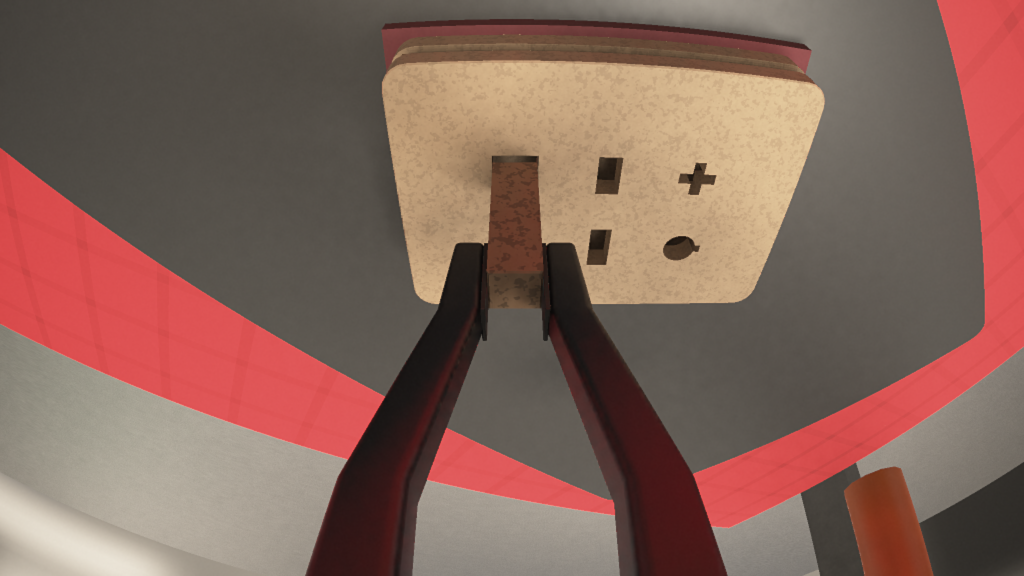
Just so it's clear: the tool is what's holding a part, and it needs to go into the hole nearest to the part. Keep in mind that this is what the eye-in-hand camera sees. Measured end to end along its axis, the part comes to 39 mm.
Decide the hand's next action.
It's lined up and straight, so guide it straight in.
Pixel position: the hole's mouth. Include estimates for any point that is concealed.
[515, 175]
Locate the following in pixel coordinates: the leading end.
[514, 179]
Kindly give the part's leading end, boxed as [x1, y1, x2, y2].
[492, 161, 537, 197]
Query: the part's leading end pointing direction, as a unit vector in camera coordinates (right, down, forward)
[0.00, -0.71, 0.70]
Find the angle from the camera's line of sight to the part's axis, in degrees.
35
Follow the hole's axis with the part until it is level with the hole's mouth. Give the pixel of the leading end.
[514, 175]
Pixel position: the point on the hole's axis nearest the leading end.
[515, 179]
